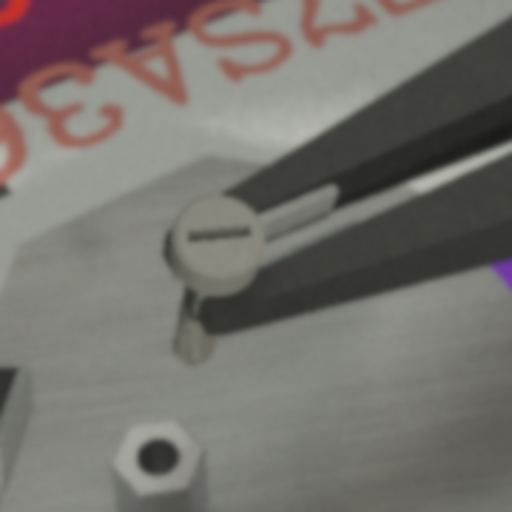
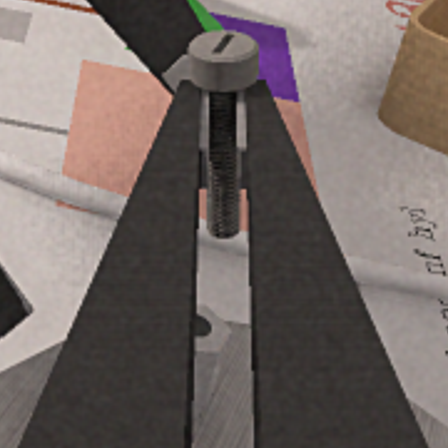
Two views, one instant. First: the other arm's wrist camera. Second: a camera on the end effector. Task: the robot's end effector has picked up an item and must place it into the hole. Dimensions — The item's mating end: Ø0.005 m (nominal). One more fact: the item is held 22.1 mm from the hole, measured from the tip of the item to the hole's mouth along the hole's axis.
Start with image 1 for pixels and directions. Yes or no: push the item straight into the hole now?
No. Swing the item's top 6° to the left and 12° further from the camera, pivoting on its lower end. Shift the item 5.5 mm to the left and 1.8 mm nearer to the camera. Then slide it straight in.
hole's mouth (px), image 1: (158, 457)
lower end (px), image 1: (193, 348)
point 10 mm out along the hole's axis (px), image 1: (154, 417)
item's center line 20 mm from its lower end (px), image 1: (209, 276)
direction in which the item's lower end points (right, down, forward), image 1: [-0.14, 0.43, 0.89]
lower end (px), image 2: (223, 230)
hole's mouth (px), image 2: (193, 325)
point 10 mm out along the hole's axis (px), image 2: (208, 273)
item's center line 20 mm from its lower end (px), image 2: (223, 109)
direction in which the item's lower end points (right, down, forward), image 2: [0.00, 0.91, 0.40]
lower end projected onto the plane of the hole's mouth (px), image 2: (189, 348)
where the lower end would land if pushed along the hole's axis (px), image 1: (198, 441)
